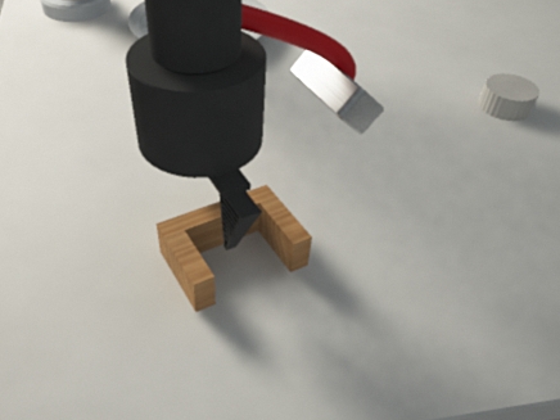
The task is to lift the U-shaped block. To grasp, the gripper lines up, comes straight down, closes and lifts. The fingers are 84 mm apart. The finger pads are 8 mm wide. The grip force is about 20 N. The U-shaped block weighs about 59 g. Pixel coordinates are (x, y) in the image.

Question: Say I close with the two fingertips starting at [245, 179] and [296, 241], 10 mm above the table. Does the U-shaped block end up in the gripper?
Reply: No.
